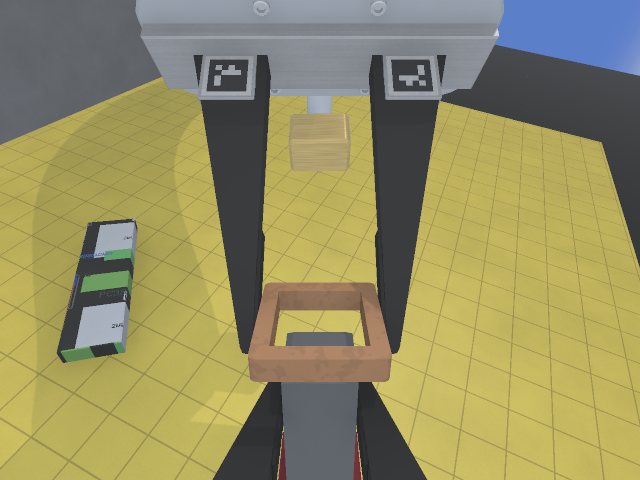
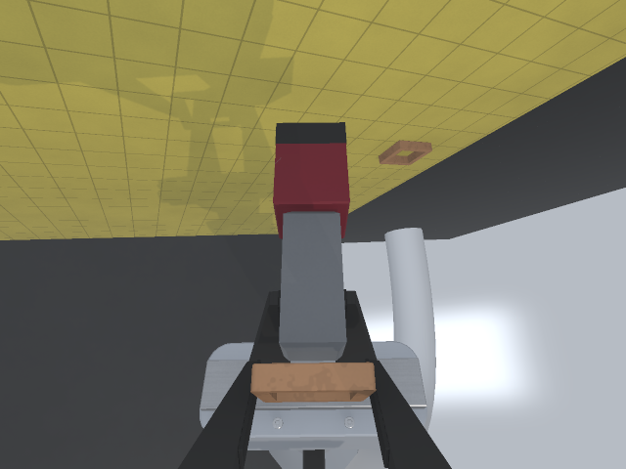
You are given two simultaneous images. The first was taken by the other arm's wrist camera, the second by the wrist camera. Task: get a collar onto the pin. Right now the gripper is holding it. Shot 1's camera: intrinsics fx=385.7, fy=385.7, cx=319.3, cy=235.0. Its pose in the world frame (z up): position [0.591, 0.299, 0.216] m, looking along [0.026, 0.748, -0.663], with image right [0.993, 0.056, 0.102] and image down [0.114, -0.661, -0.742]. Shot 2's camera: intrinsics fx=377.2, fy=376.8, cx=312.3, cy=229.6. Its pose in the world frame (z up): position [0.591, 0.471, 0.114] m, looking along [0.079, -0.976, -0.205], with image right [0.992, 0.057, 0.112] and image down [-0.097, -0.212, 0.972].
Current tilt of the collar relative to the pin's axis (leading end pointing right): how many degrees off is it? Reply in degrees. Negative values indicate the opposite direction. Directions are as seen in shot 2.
0
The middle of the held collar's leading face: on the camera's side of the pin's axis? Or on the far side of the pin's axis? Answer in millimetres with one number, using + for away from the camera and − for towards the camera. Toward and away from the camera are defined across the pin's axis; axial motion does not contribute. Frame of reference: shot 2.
0
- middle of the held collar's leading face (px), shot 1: (319, 336)
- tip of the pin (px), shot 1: (319, 350)
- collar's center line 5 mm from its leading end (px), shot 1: (319, 320)
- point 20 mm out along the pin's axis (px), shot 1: (319, 284)
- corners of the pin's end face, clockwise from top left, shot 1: (293, 332), (346, 332), (350, 371), (289, 371)
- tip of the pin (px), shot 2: (312, 356)
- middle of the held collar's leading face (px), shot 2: (313, 372)
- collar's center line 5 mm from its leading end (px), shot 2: (313, 391)
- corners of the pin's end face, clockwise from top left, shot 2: (286, 351), (339, 350), (336, 360), (289, 361)
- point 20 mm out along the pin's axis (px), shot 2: (313, 433)
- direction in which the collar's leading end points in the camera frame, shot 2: [-0.01, -0.87, 0.49]
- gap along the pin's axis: 4 mm
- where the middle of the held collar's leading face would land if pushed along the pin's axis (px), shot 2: (312, 356)
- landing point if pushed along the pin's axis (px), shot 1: (319, 350)
